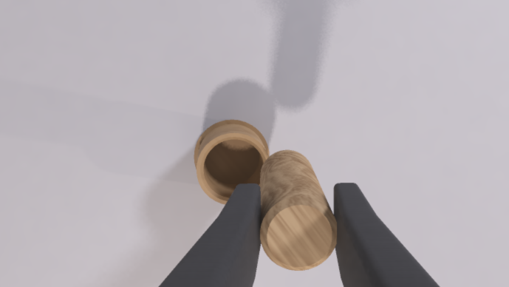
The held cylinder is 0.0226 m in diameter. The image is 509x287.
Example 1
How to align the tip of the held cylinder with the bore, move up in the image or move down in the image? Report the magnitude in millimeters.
0.3 mm down

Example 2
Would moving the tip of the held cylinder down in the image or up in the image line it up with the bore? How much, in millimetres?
0.3 mm down

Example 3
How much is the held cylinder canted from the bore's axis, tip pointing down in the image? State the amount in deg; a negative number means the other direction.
1

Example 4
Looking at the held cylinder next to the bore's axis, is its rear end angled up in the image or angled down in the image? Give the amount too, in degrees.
1° up

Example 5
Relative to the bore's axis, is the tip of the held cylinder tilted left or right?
Right

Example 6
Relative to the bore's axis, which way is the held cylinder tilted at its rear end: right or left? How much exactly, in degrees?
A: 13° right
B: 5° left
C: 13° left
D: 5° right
B
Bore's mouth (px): (234, 169)
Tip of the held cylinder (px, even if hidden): (286, 174)
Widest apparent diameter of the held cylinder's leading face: 43 px
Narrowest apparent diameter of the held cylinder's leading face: 42 px
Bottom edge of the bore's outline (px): (234, 199)
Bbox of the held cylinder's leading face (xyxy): [264, 153, 308, 195]
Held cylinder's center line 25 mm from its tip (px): (289, 190)
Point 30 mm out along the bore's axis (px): (237, 188)
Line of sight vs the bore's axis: 14°
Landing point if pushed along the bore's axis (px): (282, 167)
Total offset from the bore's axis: 21.8 mm
